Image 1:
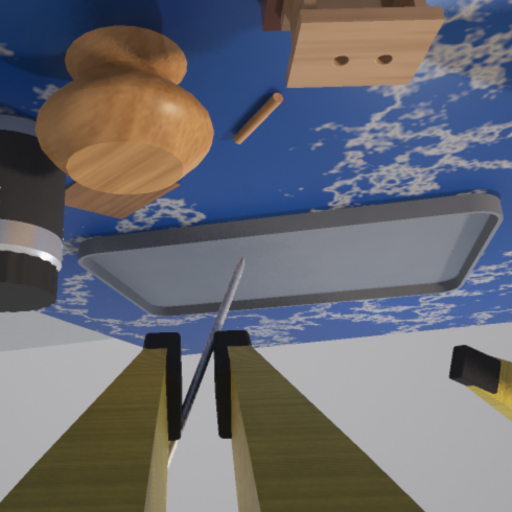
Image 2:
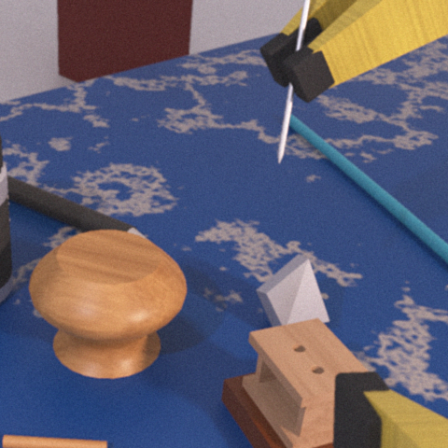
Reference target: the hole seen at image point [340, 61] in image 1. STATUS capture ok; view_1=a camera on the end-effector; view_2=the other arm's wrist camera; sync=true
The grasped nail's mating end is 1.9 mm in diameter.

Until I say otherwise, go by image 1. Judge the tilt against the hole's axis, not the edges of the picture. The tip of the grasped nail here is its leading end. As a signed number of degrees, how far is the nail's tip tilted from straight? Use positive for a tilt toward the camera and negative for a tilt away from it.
-20°
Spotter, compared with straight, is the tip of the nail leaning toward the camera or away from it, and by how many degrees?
Away from the camera, 20°
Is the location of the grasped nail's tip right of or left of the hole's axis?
Left
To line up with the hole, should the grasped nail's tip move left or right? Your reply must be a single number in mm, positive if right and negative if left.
28.1
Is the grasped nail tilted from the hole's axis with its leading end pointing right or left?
Right
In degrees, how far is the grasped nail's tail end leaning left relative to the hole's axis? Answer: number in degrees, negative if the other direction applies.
18
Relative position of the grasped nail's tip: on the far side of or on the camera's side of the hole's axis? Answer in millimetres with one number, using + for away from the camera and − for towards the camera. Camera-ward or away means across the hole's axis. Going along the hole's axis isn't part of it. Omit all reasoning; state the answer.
-5.5
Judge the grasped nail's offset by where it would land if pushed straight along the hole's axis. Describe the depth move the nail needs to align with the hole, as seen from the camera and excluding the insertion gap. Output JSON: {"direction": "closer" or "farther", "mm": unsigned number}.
{"direction": "farther", "mm": 5.5}
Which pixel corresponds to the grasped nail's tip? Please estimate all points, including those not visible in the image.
(243, 257)
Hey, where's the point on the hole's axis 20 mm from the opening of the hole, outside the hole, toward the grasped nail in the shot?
(349, 127)
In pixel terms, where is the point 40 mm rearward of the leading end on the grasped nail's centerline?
(184, 412)
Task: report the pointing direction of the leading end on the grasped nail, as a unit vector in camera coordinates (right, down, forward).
[0.33, -0.76, 0.55]
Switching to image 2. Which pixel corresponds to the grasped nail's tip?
(278, 163)
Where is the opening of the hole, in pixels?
(298, 348)
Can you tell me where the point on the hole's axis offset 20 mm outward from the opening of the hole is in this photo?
(308, 298)
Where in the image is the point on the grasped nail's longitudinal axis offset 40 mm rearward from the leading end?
(300, 37)
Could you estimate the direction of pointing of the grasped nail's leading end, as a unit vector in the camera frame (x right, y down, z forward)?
[-0.16, 0.98, 0.11]
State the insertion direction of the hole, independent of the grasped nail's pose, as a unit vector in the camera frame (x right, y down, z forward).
[-0.05, 0.84, 0.54]
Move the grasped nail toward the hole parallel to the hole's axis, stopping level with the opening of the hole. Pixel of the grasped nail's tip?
(258, 300)
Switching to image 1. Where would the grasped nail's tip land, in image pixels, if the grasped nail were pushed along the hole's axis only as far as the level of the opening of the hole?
(232, 63)
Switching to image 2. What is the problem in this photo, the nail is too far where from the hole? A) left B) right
A
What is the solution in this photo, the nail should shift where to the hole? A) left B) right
B
